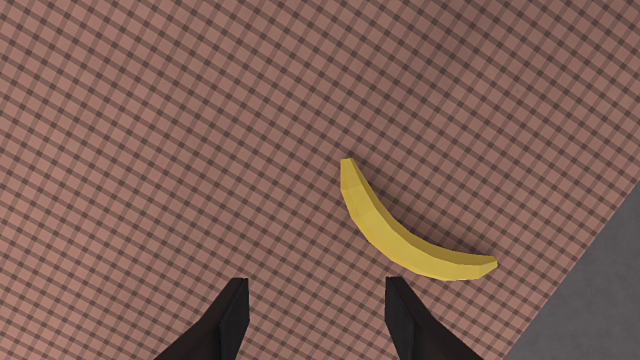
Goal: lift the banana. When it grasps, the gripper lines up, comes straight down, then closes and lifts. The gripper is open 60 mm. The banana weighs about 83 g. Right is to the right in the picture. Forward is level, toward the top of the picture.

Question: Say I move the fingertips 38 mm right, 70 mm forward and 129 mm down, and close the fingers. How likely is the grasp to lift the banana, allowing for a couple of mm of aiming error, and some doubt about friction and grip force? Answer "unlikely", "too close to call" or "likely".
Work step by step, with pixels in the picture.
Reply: Open fingertips: [325, 143] and [394, 143]
Their height above the table: 11 mm
Way in: clear.
Between the pads: nothing. They close 5 mm to the side of it.
Answer: unlikely

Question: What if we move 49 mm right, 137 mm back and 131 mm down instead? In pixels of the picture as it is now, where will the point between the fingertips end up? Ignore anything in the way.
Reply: [367, 356]

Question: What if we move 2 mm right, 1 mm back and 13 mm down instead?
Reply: [321, 286]

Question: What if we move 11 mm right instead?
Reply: [341, 298]
